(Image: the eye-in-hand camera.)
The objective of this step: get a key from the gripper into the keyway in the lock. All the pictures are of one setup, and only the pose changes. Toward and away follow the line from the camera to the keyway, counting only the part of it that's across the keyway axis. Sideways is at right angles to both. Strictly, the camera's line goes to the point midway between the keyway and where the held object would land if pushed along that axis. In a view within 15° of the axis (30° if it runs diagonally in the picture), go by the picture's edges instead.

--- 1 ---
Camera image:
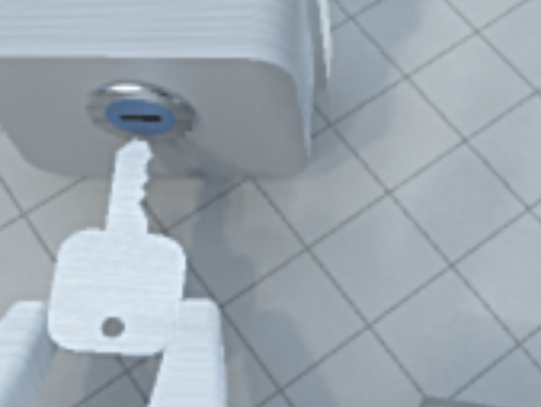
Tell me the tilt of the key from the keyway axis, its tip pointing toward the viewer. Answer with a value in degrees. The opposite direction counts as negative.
+5.3
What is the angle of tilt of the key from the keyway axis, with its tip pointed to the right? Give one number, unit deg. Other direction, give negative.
-0.5
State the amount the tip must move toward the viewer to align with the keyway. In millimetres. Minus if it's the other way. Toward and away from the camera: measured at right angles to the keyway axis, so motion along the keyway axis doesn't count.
+1.9

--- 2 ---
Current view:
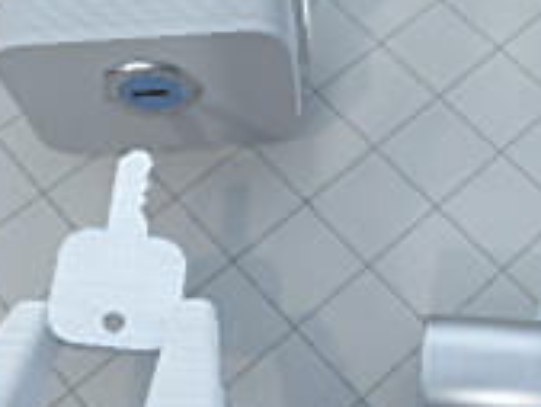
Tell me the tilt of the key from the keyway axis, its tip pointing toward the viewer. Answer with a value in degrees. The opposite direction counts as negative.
-3.4
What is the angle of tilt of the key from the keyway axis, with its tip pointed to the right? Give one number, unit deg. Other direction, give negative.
+5.5
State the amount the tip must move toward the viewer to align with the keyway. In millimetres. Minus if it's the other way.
-7.5

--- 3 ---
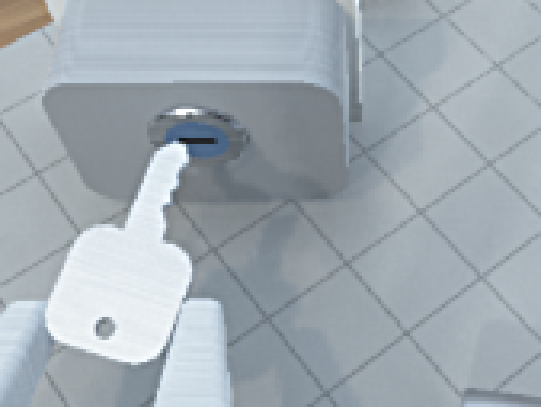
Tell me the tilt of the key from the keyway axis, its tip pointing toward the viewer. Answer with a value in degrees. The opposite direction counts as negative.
+16.4
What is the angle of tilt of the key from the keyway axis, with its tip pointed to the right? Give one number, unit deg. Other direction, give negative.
+13.3
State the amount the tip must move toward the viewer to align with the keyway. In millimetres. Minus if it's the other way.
-14.9

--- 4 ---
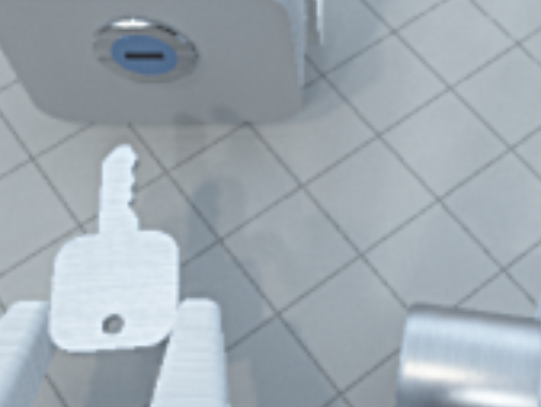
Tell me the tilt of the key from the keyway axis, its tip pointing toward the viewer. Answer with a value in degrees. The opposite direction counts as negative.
+0.6
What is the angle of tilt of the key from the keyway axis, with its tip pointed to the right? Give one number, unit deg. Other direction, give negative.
-4.8
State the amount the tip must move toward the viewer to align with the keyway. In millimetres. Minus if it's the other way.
+1.9

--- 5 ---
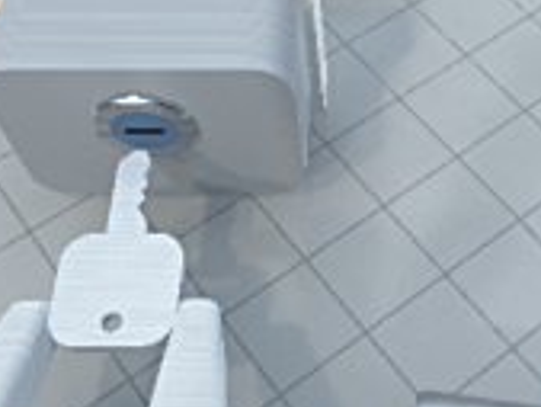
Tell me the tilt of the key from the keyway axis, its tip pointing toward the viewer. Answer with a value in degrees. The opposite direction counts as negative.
0.0
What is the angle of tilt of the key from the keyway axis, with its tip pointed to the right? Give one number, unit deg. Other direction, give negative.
0.0
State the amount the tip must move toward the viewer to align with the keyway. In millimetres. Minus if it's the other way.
0.0

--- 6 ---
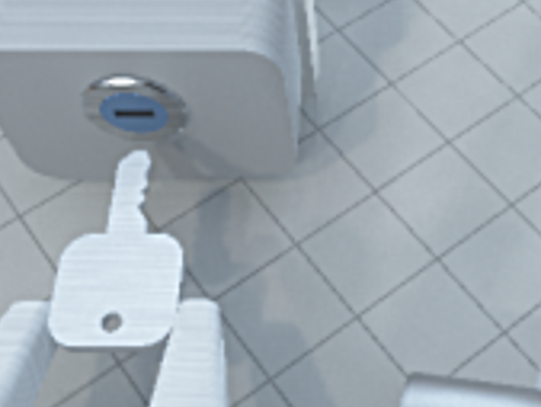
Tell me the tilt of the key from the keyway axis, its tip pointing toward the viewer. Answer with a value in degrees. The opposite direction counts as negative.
0.0
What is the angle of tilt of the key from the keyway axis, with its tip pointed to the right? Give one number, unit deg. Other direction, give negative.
0.0
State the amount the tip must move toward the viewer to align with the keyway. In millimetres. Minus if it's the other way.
+1.8

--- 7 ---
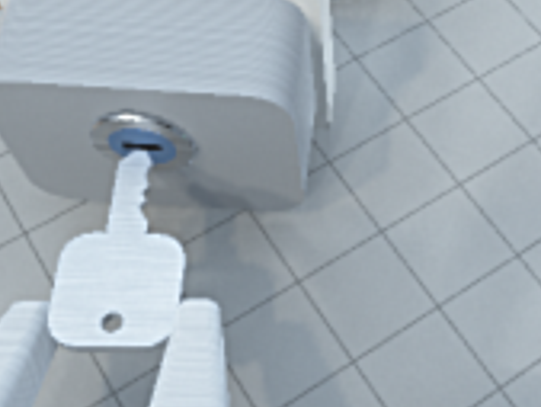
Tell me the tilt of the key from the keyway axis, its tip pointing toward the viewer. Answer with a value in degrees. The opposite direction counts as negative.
-3.2
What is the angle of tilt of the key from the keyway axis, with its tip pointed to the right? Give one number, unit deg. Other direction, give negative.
-3.1
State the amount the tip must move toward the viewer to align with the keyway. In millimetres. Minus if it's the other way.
0.0

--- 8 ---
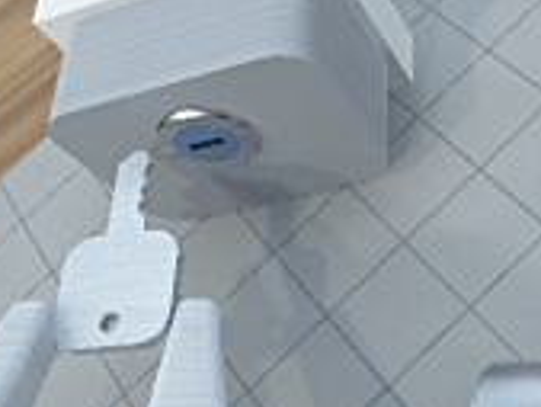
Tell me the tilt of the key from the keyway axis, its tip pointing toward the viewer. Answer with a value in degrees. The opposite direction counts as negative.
0.0
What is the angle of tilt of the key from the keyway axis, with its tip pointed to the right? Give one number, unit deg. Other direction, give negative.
0.0
